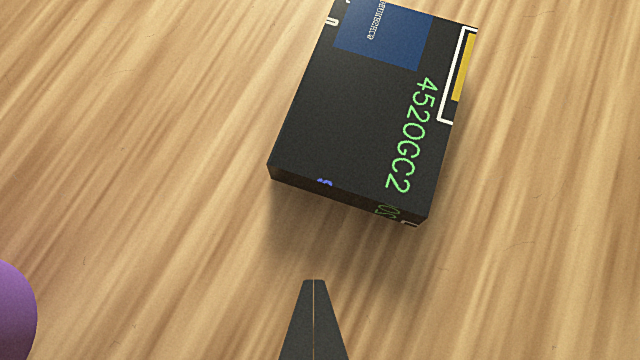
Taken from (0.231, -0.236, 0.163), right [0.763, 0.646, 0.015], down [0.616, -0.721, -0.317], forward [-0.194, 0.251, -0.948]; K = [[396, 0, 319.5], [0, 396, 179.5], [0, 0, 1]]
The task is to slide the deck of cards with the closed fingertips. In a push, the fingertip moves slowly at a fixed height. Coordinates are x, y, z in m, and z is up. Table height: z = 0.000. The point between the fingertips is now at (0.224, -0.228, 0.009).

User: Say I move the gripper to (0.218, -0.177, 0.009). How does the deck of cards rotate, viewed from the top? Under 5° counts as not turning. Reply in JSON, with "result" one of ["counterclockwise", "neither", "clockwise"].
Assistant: {"result": "counterclockwise"}

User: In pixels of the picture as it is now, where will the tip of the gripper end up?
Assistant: (382, 174)

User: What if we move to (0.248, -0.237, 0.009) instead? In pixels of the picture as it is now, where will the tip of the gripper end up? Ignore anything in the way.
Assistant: (347, 345)

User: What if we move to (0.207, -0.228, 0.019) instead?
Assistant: (276, 248)
